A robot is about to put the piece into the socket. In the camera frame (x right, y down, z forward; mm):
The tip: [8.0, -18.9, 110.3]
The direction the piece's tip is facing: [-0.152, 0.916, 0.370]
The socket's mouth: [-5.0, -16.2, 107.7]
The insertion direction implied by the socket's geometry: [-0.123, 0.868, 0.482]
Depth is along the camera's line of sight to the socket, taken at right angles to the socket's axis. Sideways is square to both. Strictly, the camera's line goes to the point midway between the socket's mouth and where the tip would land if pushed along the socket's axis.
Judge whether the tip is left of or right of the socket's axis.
Right
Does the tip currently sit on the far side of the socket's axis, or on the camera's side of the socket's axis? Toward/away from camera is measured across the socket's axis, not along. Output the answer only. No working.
Far side
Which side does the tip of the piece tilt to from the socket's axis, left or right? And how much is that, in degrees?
1 deg left
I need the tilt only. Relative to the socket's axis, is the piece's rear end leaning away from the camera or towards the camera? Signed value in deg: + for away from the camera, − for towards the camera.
7
